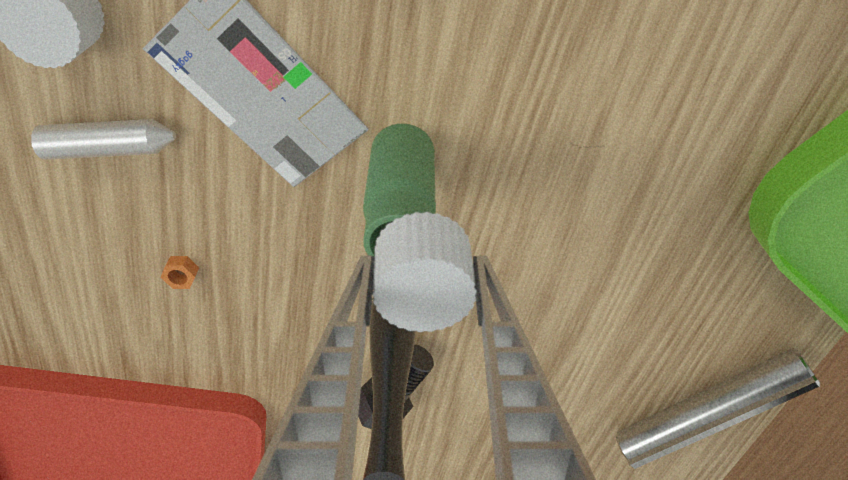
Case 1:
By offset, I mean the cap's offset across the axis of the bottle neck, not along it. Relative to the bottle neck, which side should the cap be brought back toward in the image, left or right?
Left
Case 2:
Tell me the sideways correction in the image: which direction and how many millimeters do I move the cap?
Left, 7.4 mm
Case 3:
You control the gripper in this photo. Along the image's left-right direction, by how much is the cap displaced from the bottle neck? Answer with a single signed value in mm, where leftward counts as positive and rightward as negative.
-7.4 mm
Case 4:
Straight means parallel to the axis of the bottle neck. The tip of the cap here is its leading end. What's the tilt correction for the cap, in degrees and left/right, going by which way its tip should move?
2° right
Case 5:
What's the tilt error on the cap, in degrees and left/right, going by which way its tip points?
2° left
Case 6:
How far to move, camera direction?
10.4 mm away from the camera.
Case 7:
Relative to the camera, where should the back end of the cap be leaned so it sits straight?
Toward the camera
